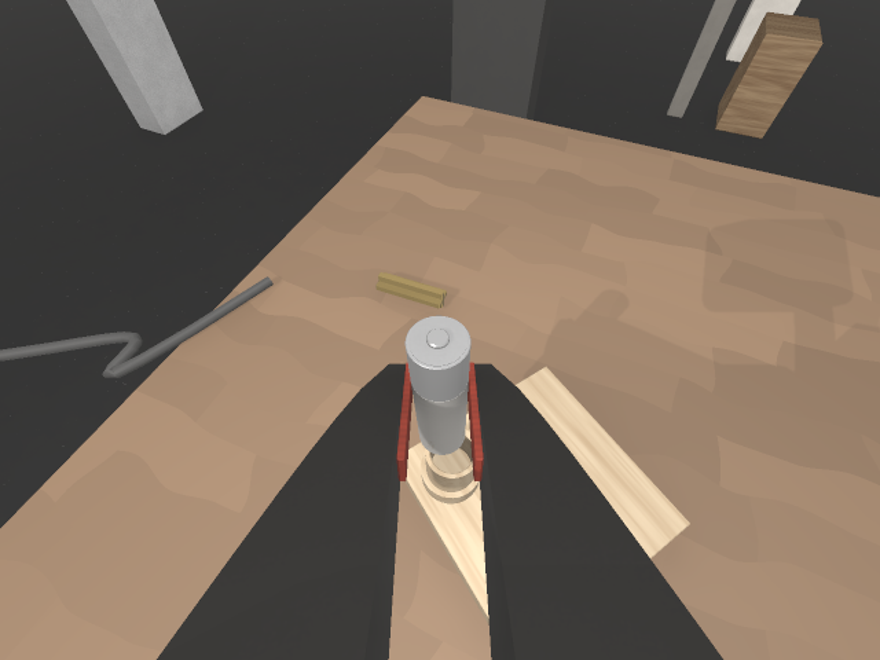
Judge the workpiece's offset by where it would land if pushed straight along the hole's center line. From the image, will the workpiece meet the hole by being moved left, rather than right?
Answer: No
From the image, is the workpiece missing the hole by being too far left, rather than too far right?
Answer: Yes
